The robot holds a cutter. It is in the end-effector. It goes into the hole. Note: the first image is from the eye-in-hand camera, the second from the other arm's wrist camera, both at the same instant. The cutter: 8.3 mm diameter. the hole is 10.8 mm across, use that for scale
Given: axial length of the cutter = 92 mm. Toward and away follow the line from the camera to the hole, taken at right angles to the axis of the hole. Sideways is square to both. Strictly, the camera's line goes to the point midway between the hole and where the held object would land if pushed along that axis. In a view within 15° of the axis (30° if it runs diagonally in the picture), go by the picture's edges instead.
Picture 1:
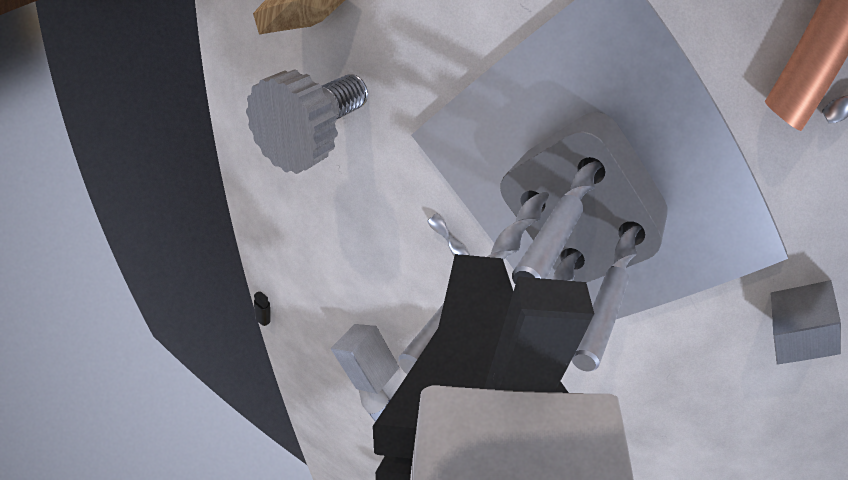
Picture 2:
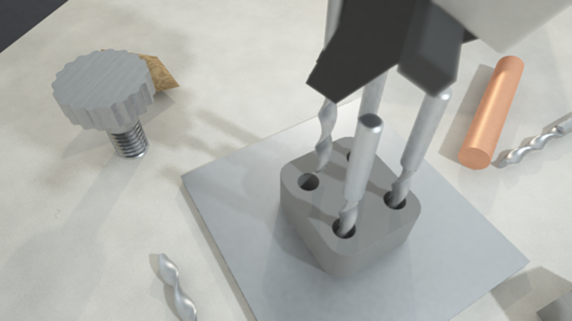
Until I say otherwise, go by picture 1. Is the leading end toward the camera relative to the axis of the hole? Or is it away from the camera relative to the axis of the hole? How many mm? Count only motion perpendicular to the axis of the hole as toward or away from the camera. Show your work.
Picture 1: leading end at [541, 199], hole at [532, 202]
Picture 2: leading end at [321, 167], hole at [308, 181]
Let g be the gap along the axis, d the offset away from picture 1's camera, and s the offset to the right in picture 1
s ≈ 1.9 mm
In picture 1 it looks -3.1 mm out along the axis: 0.57 g + 0.82 d - 0.01 s = -3.1
In picture 2 it looks 7.4 mm out along the axis: 0.58 g - 0.69 d - 0.43 s = 7.4
Solving: g = 5.3 mm, d = -7.4 mm
So: 7.4 mm toward
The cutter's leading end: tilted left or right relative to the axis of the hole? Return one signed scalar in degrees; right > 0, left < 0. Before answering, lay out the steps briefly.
Leading end at [541, 199]
50 mm back along its center line: [486, 272]
If it were straight, that would be at [487, 273]
The difference has a component of 1.2 px left
At about 3.27 px/mm, that's 1.2 / 3.27 = 0.4 mm
Its rear end leans asin(0.4 / 50) = 0° that way
So: 0
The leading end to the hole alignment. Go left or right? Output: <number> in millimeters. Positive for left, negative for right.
1.9
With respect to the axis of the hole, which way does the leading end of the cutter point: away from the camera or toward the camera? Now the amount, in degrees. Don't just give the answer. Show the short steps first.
If it were straight, the cutter would be seen about 34° from end-on
It's seen about 34° from end-on
Its rear end leans 34 - 34 = 0°
So: 0°
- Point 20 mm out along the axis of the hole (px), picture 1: [514, 227]
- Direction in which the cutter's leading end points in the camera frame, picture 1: [0.53, -0.51, 0.68]
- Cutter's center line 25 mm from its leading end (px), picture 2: [325, 133]
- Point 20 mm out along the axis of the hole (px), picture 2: [310, 156]
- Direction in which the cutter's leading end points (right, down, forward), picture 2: [0.00, 0.62, 0.78]
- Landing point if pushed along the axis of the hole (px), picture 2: [320, 174]
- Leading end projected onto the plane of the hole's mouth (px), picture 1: [545, 192]
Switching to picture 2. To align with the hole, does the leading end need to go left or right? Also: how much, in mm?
5.4 mm left
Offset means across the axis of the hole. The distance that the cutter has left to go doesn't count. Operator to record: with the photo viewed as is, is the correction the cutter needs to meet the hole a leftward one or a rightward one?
Leftward
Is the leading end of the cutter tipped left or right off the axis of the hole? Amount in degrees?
0°
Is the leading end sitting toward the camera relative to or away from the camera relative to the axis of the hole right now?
Away
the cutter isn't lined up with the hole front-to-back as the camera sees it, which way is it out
back, away from the camera
